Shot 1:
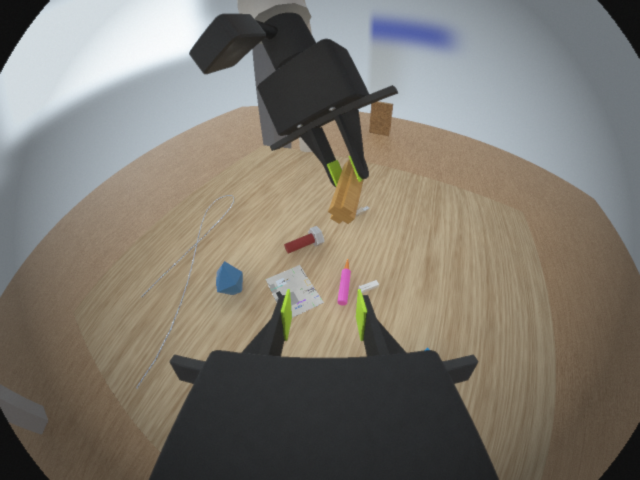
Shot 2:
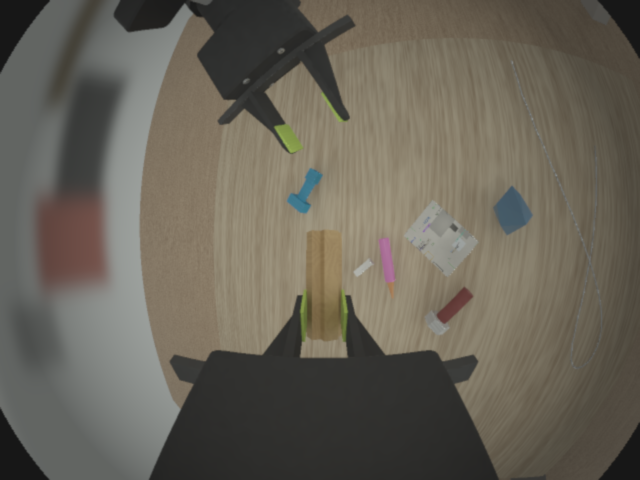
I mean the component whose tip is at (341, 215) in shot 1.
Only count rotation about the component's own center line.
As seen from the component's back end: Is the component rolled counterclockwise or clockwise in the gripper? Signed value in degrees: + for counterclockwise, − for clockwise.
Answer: -26
